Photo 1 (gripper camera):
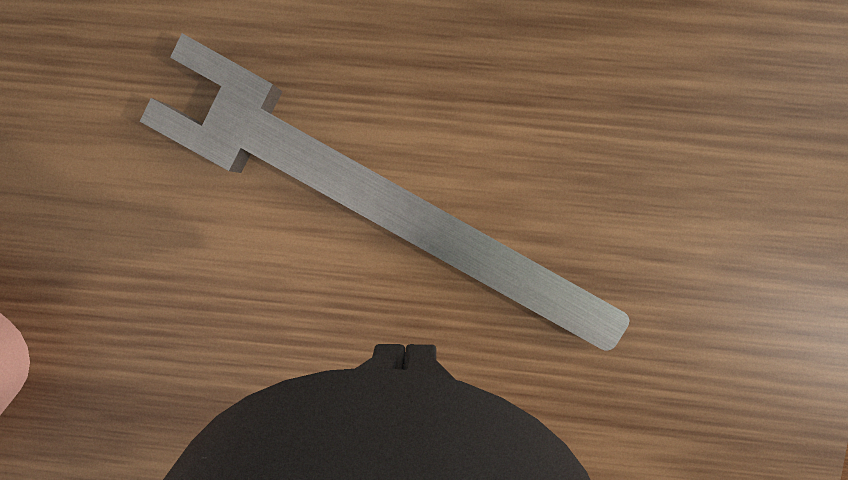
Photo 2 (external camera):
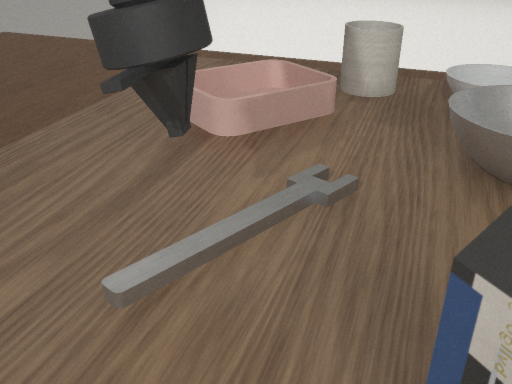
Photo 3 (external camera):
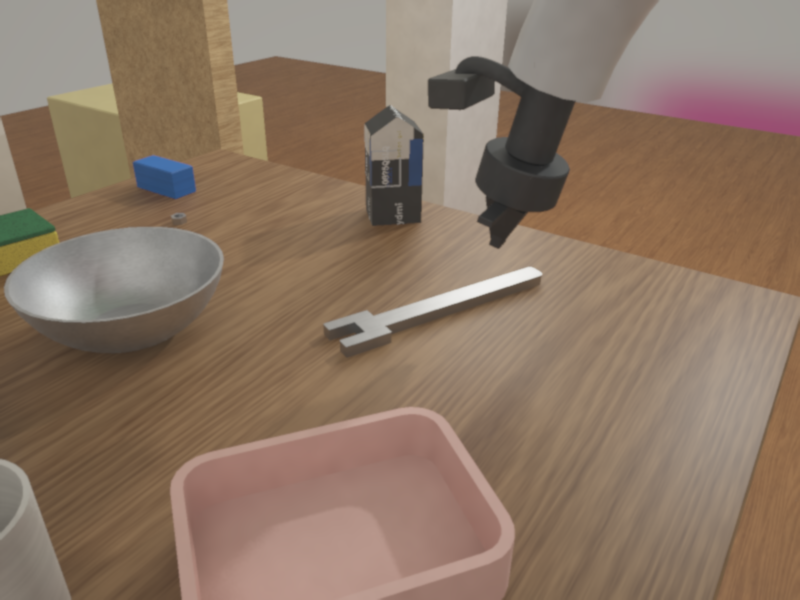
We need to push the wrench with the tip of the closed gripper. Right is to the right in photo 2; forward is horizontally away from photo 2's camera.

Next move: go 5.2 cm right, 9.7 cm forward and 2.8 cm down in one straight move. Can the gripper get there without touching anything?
Yes.
